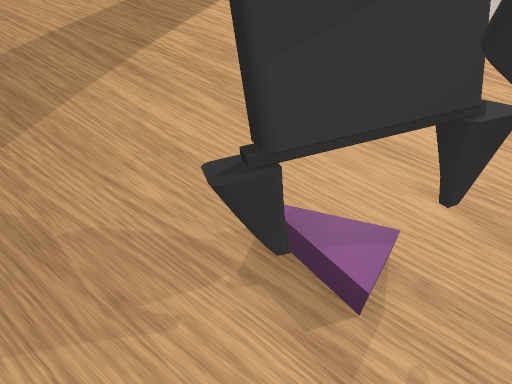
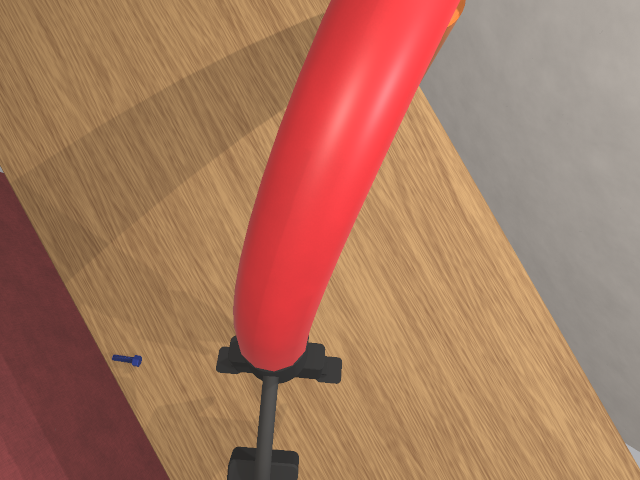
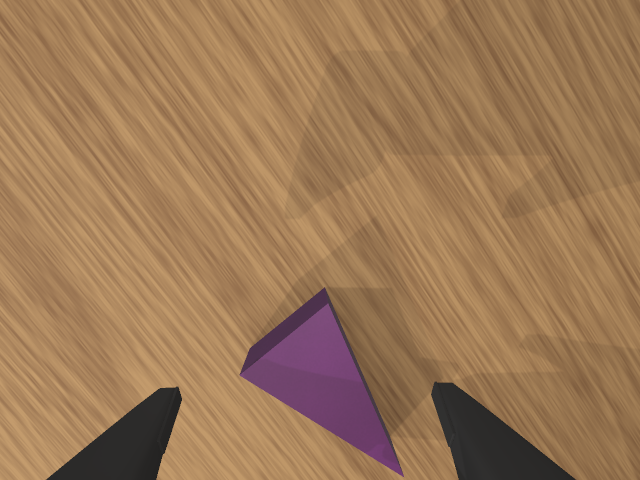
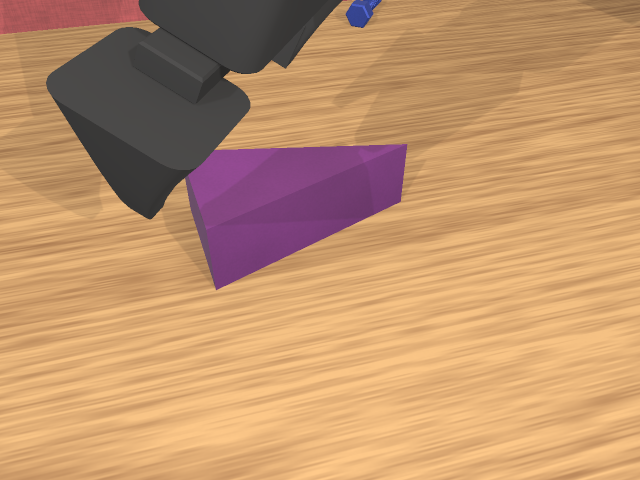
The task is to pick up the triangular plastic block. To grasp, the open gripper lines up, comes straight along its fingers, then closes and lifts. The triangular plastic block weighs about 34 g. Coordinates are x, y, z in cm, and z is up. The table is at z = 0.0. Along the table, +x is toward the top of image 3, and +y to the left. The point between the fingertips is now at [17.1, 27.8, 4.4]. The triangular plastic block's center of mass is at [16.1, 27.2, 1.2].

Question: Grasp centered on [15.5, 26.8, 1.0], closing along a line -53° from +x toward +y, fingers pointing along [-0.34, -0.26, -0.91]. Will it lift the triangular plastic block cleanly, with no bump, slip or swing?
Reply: Yes
